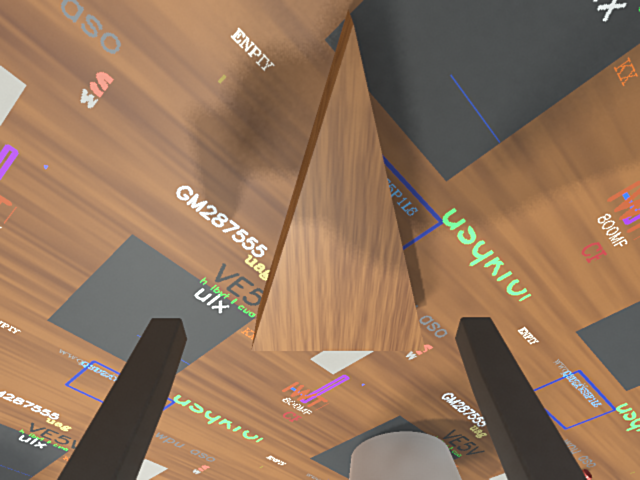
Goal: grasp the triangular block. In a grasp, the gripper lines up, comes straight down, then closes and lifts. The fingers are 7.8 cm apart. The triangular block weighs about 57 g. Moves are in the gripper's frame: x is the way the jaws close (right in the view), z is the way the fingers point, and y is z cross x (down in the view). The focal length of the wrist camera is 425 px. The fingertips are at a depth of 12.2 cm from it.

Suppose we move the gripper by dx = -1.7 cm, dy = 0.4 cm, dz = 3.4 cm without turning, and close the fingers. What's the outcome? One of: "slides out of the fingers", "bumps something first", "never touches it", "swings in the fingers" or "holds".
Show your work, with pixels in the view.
Open fingertips: [164, 262] and [383, 262]
Their height above the table: 1.7 cm
Way in: a finger hits the triangular block at [408, 283].
Answer: bumps something first

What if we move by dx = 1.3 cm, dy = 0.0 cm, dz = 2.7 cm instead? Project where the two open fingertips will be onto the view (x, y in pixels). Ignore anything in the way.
[242, 267] and [473, 266]

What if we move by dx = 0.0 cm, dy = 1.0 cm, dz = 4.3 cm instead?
[218, 261] and [422, 260]

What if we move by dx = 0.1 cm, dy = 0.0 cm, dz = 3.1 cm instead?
[211, 261] and [437, 260]

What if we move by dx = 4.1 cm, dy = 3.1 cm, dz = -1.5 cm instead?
[329, 438] and [589, 438]

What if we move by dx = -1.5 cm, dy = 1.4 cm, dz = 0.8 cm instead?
[153, 341] and [396, 340]

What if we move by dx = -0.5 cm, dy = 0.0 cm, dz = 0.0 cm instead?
[166, 329] and [439, 328]

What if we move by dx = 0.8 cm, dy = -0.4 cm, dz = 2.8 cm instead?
[227, 255] and [461, 254]
